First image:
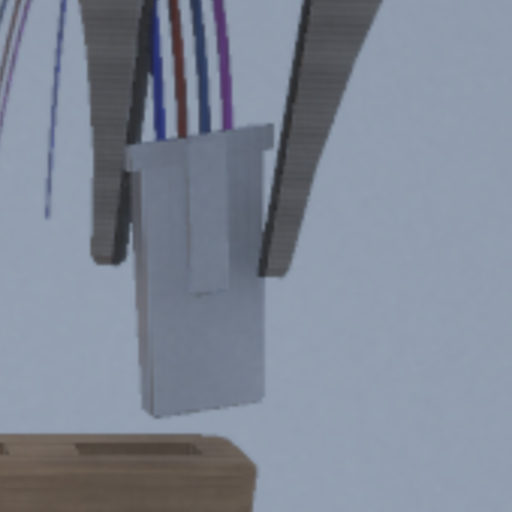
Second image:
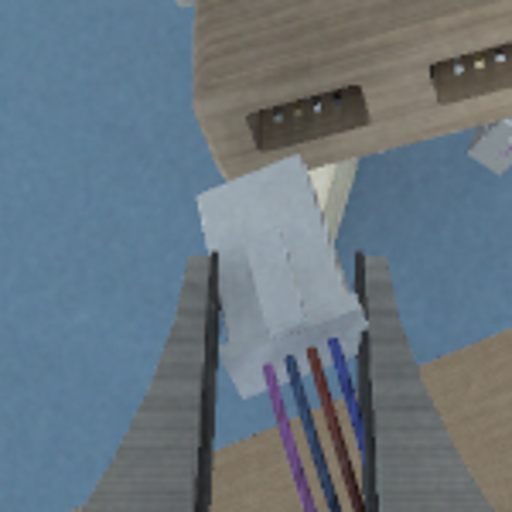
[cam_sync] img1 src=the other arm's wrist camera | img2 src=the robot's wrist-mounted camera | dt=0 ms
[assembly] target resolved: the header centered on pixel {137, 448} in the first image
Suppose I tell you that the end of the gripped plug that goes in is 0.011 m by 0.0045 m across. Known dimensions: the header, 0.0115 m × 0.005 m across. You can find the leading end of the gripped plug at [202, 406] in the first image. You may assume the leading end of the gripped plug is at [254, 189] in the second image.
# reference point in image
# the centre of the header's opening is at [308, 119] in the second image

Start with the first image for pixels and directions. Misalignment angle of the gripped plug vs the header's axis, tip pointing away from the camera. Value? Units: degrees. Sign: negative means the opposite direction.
2
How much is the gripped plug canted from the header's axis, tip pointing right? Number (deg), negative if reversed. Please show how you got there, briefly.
Tip at [202, 406]
20 mm back along its center line: [195, 184]
If it were straight, that would be at [227, 182]
The difference has a component of 31.8 px left
At about 11.45 px/mm, that's 31.8 / 11.45 = 2.8 mm
Its tail end leans asin(2.8 / 20) = 8° that way, so its tip points right
Final answer: 8
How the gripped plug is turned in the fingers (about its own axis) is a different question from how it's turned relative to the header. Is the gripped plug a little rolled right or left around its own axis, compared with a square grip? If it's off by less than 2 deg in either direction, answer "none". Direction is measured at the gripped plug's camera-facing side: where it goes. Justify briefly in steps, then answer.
Across its tip, its midline runs from [146, 415] to [259, 397]
Square in the fingers, that would run from [144, 410] to [262, 401]
So it's rolled about 20° right
Final answer: right
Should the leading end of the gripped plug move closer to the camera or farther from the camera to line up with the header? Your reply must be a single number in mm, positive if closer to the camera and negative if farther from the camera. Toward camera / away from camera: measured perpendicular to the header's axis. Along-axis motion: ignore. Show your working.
The first image: tip at [202, 406], header at [137, 448]
The second image: tip at [254, 189], header at [308, 119]
Let g be the gap along the axis, d the offset away from the first image's camera, and s the offset to the right in the first image
s ≈ 5.7 mm
In the first image it looks 4.3 mm out along the axis: 0.97 g + 0.23 d - 0.01 s = 4.3
In the second image it looks 6.3 mm out along the axis: 0.58 g + 0.81 d - 0.03 s = 6.3
Solving: g = 3.1 mm, d = 5.7 mm
Final answer: 5.7
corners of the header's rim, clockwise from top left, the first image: [72, 442], [192, 442], [204, 455], [80, 455]
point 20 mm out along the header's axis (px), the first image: [157, 222]
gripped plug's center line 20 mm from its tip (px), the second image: [291, 322]
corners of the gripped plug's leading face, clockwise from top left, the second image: [194, 194], [299, 151], [314, 185], [211, 227]
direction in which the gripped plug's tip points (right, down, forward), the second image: [-0.17, -0.63, 0.76]
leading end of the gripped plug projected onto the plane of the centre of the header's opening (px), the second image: [253, 170]
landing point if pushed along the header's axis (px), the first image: [199, 438]
